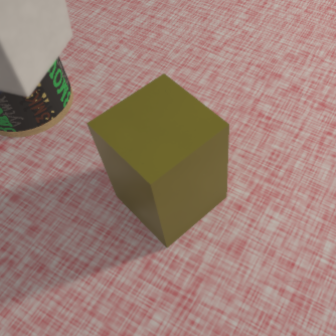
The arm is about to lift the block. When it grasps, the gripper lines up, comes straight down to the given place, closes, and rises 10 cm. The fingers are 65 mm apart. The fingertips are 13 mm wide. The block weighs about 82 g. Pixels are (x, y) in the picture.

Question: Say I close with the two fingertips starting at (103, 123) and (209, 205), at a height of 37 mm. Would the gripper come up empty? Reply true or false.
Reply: false
